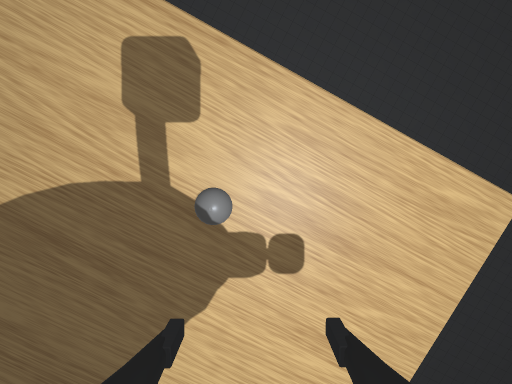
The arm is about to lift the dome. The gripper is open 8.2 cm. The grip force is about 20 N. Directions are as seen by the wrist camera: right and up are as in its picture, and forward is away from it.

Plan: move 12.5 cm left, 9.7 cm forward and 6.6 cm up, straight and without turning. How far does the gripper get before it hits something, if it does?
All the way
